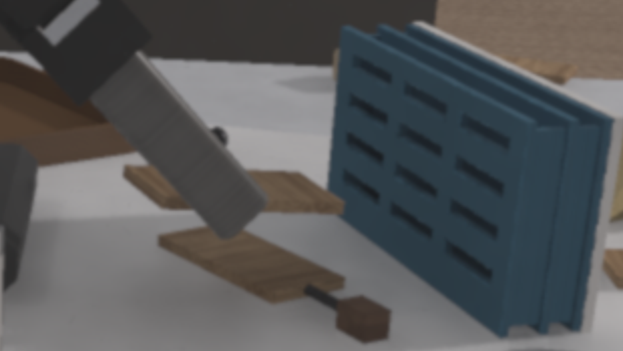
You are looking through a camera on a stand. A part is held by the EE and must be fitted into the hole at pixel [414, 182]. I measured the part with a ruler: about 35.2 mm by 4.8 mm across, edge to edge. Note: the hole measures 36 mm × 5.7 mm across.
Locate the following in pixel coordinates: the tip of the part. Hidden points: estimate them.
(320, 192)
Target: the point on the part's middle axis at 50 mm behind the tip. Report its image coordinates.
(203, 188)
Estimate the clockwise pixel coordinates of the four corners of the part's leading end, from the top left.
(299, 171), (345, 202), (342, 214), (296, 183)
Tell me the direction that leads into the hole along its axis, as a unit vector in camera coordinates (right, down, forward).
[0.95, -0.08, 0.30]
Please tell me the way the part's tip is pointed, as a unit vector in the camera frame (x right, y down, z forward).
[0.90, -0.02, 0.43]
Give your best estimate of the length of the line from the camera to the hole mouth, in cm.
68.4 cm
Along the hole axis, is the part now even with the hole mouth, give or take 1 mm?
No
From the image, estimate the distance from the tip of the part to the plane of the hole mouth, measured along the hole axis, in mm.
43.2 mm
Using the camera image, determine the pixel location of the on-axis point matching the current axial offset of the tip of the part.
(312, 188)
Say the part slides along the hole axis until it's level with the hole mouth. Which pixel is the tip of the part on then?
(423, 186)
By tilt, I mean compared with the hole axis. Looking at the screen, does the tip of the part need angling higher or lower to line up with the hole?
Higher
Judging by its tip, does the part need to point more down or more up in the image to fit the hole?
up
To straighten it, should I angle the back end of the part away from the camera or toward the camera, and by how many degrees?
Away from the camera, 8 degrees
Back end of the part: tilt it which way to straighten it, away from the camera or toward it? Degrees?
Away from the camera, 8°
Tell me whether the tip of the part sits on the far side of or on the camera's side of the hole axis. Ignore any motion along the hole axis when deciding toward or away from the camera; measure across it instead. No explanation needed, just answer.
Camera's side
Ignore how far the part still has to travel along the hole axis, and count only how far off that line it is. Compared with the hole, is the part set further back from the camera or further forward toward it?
Further forward
